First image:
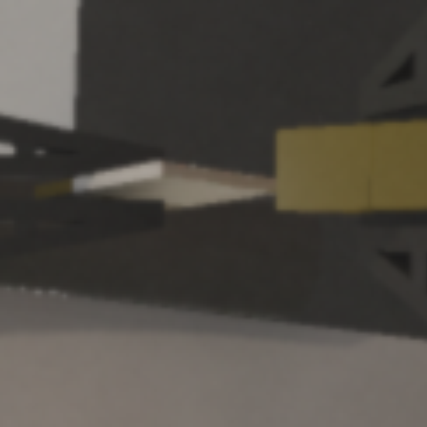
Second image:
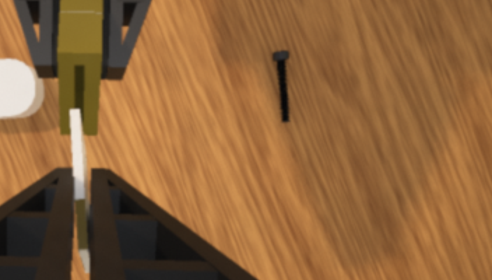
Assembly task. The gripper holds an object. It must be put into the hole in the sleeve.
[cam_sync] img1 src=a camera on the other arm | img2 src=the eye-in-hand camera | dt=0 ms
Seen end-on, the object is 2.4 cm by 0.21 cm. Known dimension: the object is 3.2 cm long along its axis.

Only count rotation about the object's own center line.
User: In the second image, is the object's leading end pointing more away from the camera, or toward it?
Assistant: away
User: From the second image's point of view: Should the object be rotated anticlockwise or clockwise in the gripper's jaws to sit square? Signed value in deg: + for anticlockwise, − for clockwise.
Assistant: -4
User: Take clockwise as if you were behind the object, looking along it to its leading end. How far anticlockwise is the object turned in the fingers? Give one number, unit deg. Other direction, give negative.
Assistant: 4
